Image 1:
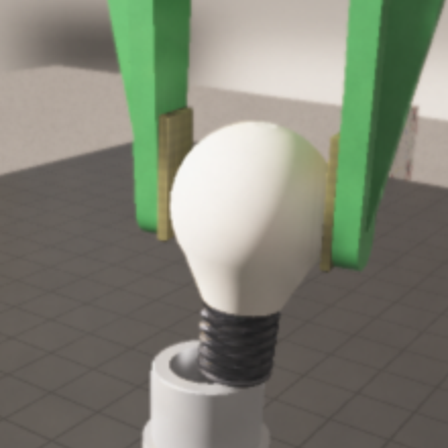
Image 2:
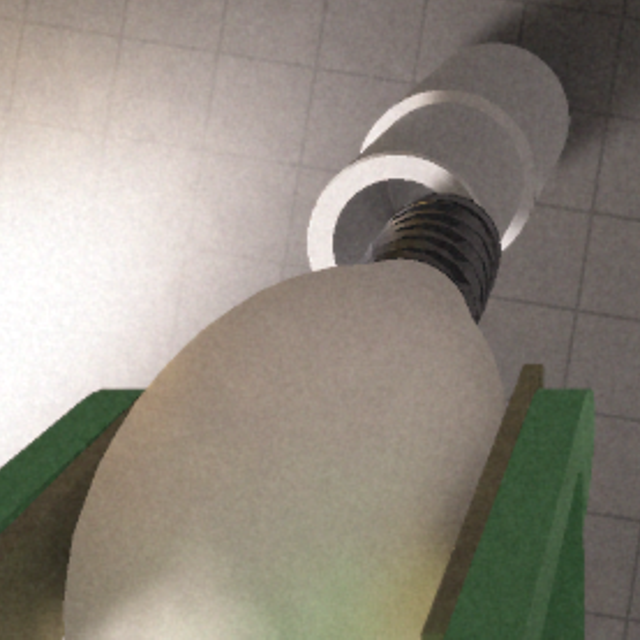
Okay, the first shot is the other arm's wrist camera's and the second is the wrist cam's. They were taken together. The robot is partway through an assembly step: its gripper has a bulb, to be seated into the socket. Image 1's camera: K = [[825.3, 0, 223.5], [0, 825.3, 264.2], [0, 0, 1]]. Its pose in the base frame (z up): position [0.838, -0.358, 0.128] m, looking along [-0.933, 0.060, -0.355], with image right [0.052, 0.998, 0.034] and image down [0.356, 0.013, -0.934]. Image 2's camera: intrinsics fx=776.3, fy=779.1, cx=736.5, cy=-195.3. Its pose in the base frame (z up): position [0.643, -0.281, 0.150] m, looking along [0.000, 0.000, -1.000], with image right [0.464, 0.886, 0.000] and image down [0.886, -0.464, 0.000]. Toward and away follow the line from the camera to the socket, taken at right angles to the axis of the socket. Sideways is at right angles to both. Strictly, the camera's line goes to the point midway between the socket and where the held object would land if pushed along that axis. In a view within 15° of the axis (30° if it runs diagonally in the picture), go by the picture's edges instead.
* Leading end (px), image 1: [234, 369]
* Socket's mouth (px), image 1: [208, 364]
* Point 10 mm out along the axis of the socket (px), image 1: [210, 323]
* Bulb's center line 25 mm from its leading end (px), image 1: [247, 263]
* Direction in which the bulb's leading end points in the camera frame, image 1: [-0.11, 0.92, 0.37]
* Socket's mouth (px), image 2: [396, 243]
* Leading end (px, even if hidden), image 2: [441, 251]
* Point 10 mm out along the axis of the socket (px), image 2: [361, 288]
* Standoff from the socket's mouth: 0.7 mm
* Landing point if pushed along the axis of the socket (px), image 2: [443, 248]
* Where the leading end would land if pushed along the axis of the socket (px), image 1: [234, 372]
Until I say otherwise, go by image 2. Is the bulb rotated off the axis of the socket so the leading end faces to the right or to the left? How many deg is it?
3° left
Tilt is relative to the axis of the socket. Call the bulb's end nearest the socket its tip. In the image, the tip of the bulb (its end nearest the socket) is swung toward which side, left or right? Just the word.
left
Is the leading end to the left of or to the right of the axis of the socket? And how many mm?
5.6 mm right
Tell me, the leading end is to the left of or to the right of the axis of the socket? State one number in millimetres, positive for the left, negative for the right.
-5.6
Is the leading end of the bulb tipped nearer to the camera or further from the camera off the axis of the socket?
Further
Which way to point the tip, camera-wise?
Toward the camera.
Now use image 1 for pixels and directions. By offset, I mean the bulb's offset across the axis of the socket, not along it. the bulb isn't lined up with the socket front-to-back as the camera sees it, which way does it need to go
back, away from the camera
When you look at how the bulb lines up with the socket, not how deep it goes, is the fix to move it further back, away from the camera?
Yes
